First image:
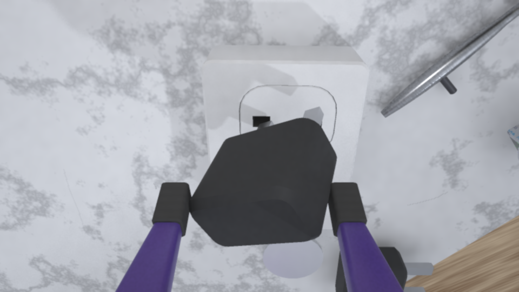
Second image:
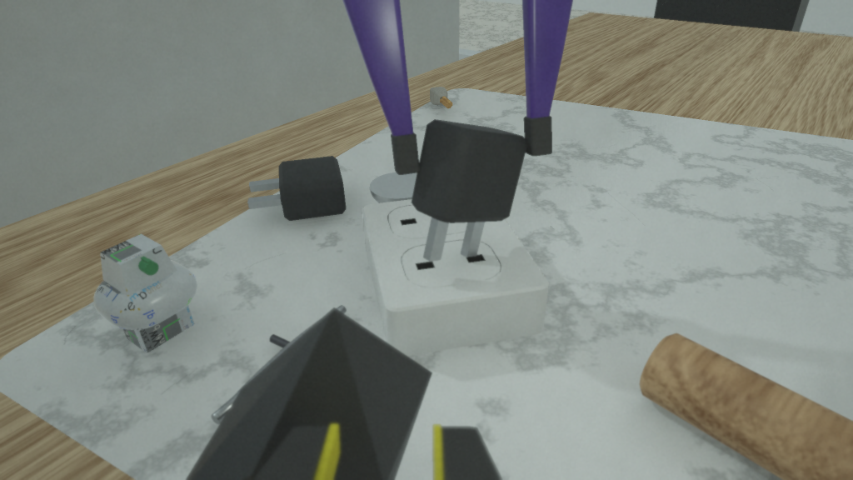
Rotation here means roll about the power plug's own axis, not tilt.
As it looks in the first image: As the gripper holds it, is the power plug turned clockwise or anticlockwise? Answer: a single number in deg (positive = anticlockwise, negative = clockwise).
31

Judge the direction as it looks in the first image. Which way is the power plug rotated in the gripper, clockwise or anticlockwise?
anticlockwise

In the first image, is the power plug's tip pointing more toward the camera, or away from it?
away
